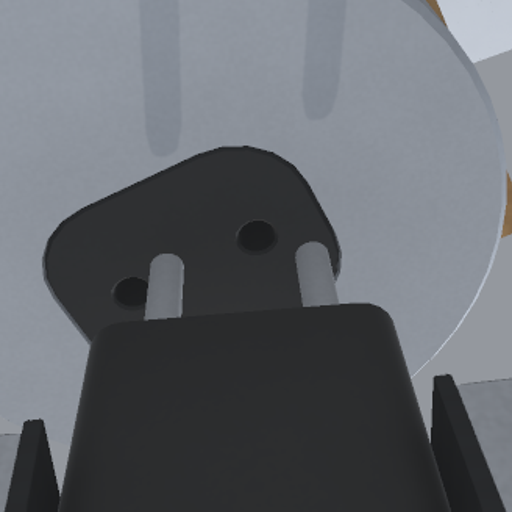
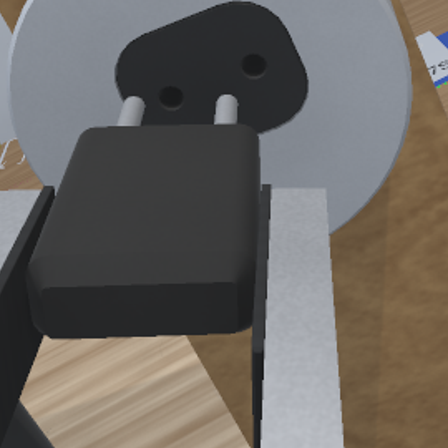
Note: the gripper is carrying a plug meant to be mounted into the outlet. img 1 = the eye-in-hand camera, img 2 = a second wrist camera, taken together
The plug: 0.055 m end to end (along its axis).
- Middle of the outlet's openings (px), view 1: (194,266)
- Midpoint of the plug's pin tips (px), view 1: (239,259)
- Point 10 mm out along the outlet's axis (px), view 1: (195,317)
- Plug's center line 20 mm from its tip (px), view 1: (245,370)
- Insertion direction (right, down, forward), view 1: [-0.09, -0.40, 0.91]
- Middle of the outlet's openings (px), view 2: (212,82)
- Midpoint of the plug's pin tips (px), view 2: (181,103)
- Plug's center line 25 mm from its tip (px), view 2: (166,178)
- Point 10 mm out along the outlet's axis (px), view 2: (207,105)
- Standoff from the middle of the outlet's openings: 3.4 mm
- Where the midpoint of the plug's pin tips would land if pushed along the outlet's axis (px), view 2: (183,95)
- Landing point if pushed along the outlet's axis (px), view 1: (237,243)
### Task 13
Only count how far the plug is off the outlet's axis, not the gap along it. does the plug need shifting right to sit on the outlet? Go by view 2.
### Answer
yes
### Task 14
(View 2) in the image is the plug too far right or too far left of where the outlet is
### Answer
too far left
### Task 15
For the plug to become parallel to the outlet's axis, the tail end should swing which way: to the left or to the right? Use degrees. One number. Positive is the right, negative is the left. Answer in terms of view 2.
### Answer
-2
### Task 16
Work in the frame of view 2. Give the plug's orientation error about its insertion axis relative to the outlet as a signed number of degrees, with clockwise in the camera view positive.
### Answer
23°
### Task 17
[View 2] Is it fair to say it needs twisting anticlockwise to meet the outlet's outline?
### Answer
Yes
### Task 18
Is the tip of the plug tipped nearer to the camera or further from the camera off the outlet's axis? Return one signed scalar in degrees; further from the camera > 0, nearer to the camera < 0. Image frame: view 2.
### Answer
-2
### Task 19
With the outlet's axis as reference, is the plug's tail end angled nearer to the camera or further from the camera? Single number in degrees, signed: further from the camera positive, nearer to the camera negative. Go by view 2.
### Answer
2
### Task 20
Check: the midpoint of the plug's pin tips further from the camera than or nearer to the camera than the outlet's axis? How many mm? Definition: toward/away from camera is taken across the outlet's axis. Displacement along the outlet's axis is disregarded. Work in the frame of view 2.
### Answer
4.5 mm further
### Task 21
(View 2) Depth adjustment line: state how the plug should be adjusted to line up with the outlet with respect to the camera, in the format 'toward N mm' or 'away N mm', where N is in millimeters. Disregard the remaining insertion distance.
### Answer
toward 4.5 mm
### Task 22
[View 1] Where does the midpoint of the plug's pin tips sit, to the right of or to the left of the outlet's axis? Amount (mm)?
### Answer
6.1 mm right
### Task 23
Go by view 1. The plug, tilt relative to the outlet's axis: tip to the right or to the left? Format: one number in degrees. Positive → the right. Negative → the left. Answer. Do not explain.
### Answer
2
